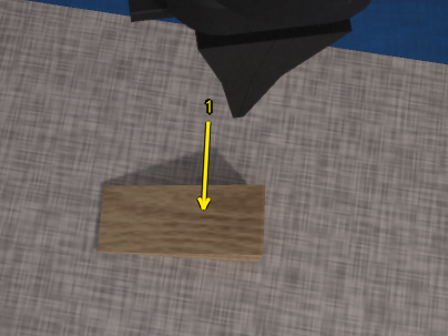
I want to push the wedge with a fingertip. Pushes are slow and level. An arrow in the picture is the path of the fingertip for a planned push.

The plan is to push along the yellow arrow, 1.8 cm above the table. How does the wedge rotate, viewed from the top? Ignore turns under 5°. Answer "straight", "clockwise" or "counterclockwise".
straight
